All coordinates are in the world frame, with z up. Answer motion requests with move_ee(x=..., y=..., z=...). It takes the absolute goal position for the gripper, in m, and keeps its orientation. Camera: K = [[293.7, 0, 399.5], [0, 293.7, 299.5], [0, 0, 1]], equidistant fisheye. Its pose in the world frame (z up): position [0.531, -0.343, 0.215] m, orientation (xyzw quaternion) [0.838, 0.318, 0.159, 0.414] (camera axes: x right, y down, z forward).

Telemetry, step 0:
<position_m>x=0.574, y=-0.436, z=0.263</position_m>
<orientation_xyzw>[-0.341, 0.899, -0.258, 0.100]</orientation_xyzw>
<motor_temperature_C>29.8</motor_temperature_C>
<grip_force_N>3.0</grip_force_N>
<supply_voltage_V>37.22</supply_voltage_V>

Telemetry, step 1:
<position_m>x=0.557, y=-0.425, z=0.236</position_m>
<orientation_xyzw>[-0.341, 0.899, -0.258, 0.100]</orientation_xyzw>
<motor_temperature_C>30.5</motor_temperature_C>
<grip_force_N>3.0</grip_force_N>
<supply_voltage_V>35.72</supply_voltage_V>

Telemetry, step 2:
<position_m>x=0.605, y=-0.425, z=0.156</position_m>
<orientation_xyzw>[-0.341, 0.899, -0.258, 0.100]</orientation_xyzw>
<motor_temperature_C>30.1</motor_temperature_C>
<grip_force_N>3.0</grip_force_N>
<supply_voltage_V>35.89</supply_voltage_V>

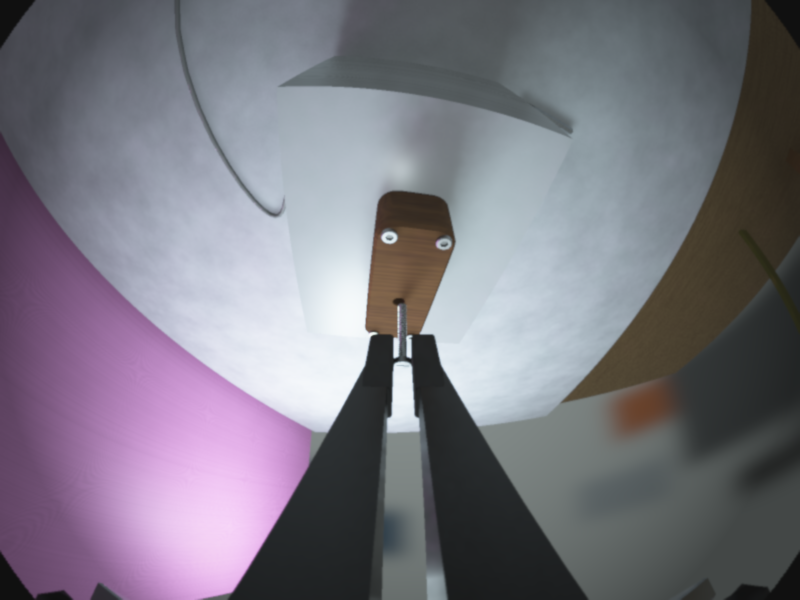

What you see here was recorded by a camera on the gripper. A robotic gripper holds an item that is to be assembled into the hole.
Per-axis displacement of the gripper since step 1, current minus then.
x=0.048, y=0.000, z=-0.080

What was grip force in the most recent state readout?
3.0 N

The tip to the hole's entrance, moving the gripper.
move_ee(x=0.604, y=-0.426, z=0.154)
